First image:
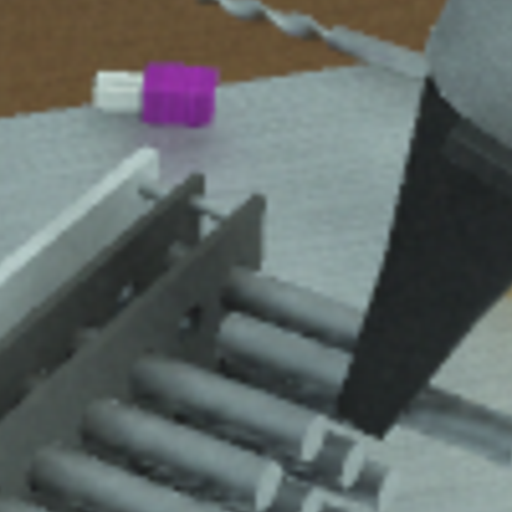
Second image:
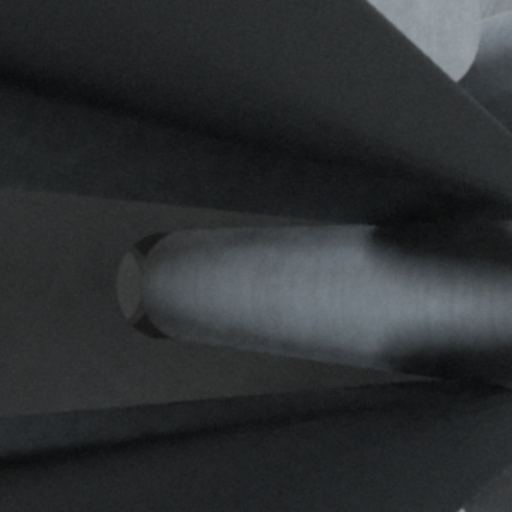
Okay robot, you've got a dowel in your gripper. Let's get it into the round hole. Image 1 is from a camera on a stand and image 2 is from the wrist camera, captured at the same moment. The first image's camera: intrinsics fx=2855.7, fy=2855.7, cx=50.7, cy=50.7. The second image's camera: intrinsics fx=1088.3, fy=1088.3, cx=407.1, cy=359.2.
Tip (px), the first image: (228, 334)
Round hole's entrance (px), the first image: (189, 329)
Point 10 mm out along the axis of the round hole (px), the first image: (225, 342)
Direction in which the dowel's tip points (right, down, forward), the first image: [-0.83, -0.28, 0.48]
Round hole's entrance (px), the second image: (168, 286)
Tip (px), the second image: (191, 285)
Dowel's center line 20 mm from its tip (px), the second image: (294, 291)
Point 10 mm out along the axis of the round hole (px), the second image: (210, 287)
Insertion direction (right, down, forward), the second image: [-0.61, -0.06, 0.79]
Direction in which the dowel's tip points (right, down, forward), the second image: [-0.61, -0.08, 0.79]
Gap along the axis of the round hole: 10.7 mm
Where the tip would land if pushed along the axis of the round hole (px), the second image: (147, 284)
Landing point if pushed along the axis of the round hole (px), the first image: (190, 320)
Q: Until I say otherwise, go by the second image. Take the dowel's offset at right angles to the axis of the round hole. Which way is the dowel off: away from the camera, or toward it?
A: toward
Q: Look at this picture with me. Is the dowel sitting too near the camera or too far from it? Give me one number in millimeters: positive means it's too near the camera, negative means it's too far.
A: +2.5 mm
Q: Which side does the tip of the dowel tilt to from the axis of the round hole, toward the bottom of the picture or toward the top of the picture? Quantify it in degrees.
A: 1 degree up
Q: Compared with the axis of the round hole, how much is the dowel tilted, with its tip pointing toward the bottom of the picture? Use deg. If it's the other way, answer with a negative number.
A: -1
